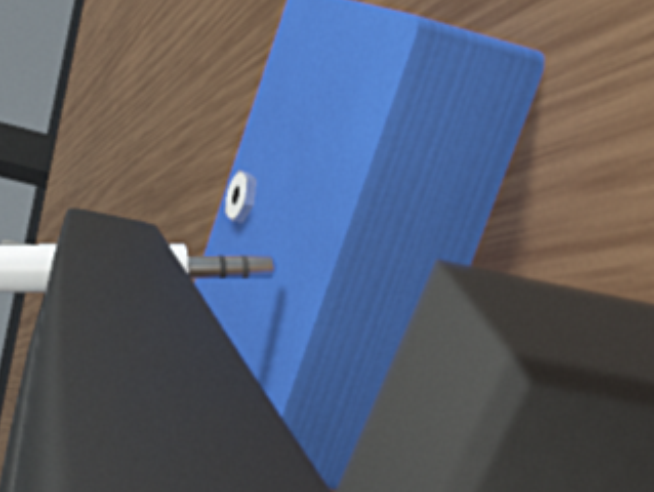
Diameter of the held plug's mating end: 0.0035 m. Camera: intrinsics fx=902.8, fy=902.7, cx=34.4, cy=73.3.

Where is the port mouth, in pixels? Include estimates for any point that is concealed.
(236, 195)
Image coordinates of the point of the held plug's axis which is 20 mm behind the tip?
(145, 267)
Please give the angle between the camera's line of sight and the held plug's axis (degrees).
75
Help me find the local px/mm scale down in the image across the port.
5.5
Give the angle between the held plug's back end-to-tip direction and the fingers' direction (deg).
89
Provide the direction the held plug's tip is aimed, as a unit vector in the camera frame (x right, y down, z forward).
[1.00, 0.00, 0.01]
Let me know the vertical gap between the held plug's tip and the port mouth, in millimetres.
0
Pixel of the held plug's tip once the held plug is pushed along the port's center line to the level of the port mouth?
(276, 267)
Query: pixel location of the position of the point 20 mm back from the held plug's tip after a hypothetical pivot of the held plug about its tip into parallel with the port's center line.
(152, 236)
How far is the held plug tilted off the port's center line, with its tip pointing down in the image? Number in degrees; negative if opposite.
-14
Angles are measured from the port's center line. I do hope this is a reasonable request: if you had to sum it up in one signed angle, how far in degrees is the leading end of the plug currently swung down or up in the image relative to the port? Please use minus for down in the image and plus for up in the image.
+14°
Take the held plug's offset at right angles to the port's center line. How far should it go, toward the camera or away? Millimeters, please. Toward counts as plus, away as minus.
-23 mm
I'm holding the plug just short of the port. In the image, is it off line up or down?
down
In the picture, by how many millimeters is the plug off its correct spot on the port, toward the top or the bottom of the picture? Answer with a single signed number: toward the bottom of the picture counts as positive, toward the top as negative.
+10 mm
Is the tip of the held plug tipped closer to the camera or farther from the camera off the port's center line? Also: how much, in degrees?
8° closer
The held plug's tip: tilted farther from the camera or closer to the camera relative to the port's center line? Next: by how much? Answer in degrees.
8° closer
